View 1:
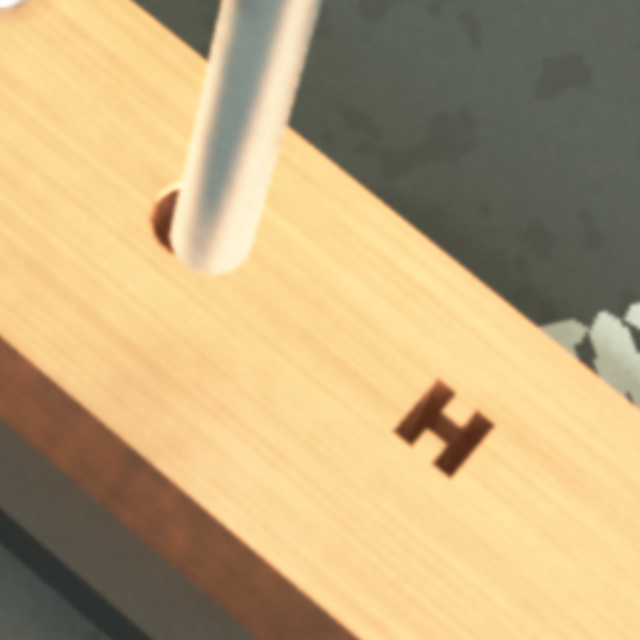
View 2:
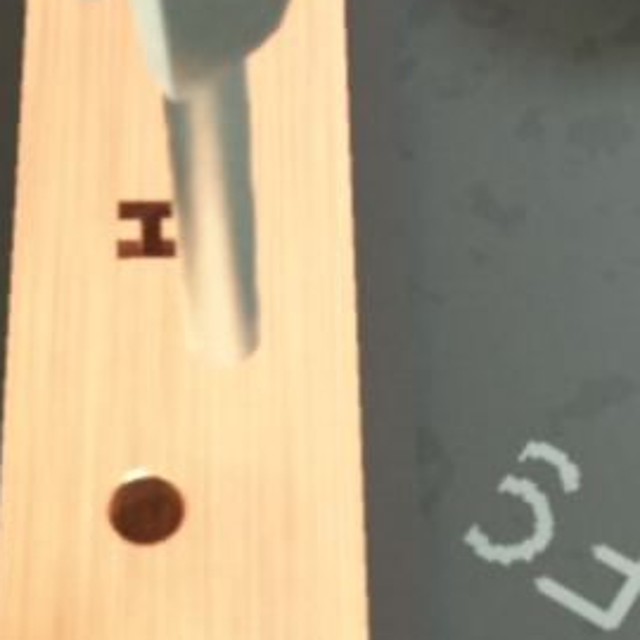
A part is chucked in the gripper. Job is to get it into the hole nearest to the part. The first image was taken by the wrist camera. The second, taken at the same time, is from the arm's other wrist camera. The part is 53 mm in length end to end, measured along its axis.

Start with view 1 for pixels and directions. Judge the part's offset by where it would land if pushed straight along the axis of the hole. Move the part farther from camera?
Yes
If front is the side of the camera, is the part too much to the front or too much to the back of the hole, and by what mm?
Too much to the front, 7.8 mm.
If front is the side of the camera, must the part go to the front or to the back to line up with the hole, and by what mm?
To the back, 7.8 mm.
